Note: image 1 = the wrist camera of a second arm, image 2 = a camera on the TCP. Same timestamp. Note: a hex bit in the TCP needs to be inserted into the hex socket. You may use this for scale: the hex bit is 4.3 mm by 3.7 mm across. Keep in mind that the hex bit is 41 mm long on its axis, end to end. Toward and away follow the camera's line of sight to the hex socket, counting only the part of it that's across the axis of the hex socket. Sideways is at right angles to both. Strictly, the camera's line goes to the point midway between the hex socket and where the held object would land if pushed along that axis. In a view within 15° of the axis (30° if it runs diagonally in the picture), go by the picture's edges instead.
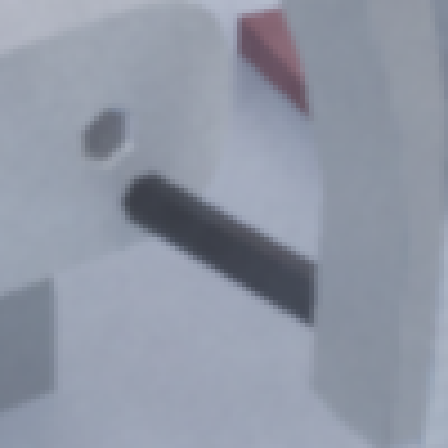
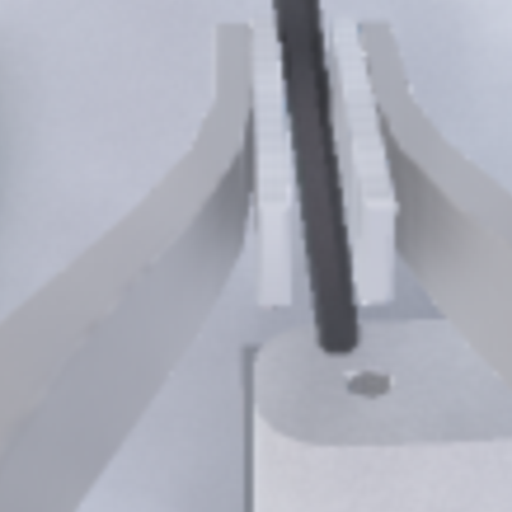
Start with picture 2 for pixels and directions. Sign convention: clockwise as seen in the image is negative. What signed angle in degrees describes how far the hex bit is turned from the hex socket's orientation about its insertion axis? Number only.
22
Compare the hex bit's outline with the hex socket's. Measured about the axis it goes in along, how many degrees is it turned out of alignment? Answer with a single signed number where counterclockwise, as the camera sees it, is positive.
+22 degrees
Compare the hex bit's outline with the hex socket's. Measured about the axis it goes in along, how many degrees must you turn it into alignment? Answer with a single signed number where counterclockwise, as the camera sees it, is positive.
-22 degrees
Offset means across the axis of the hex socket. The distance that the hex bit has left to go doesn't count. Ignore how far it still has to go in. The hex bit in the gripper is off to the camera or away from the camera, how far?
Away from the camera, 5.6 mm.
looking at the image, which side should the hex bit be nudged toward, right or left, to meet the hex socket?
right
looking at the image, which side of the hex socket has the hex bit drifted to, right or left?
left
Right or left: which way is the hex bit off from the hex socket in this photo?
It's off to the left.
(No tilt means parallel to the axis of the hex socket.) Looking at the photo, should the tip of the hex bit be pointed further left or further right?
It should be pointed further left.
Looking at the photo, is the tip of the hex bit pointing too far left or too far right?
It's pointing too far right.
